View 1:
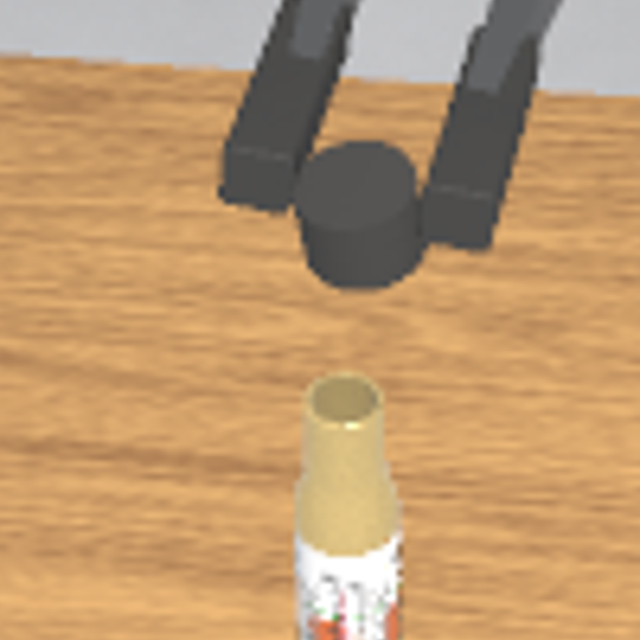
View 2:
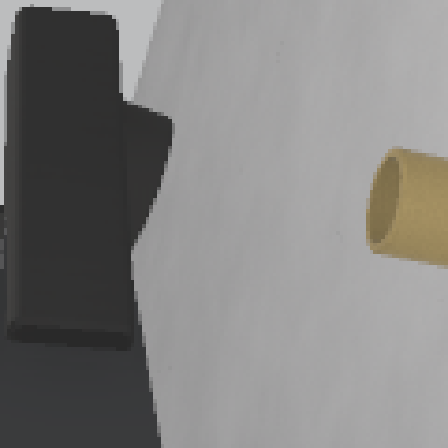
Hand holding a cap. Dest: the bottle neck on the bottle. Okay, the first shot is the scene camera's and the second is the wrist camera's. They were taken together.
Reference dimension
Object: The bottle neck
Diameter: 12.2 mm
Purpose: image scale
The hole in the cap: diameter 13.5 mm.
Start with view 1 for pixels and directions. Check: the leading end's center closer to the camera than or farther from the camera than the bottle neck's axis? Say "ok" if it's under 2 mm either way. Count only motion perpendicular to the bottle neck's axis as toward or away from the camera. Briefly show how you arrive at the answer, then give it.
View 1: leading end at x=366, y=247, bottle neck at x=343, y=399
View 2: leading end at x=142, y=195, bottle neck at x=383, y=200
Let g be the gap along the axis, d the offset away from view 1's camera, and s the offset to the right in view 1
s ≈ 3.8 mm
In view 1 it looks 21.7 mm out along the axis: 0.72 g + 0.7 d = 21.7
In view 2 it looks 25.7 mm out along the axis: 0.95 g - 0.27 d + 0.15 s = 25.7
Solving: g = 27.3 mm, d = 2.9 mm
Final answer: farther

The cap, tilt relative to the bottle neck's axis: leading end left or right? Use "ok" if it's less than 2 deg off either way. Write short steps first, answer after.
Leading end at x=366, y=247
10 mm back along its center line: x=357, y=198
If it were straight, that would be at x=366, y=194
The difference has a component of 9.1 px left
At about 7.09 px/mm, that's 9.1 / 7.09 = 1.3 mm
Its back end leans asin(1.3 / 10) = 7° that way, so its leading end points right
Final answer: right

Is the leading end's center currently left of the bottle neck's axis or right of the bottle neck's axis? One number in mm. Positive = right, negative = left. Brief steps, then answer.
Leading end at x=366, y=247, bottle neck at x=343, y=399
Gap along the axis ≈ 27.3 mm
Pushed straight on, it lands at x=369, y=384
Its miss has a component of 25.5 px right
Scale that way ≈ 6.72 px/mm
Offset = 25.5 / 6.72 = 3.8 mm
Final answer: 3.8

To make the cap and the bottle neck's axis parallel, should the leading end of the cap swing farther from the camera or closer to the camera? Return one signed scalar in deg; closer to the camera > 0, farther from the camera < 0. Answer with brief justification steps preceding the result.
Leading end at x=366, y=247
10 mm back along its center line: x=357, y=198
If it were straight, that would be at x=366, y=194
The difference has a component of 3.2 px closer to the camera
At about 4.63 px/mm, that's 3.2 / 4.63 = 0.7 mm
Its back end leans asin(0.7 / 10) = 4° that way, so its leading end points farther from the camera
Final answer: 4
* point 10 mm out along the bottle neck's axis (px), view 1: x=342, y=350
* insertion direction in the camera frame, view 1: [0.04, 0.72, 0.69]
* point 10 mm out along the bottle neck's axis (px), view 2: x=300, y=182
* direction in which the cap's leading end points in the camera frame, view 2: [0.94, 0.35, 0.04]
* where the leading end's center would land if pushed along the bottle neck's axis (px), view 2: x=377, y=243

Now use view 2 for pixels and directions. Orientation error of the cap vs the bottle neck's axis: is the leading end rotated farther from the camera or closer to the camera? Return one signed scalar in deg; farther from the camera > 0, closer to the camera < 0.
0
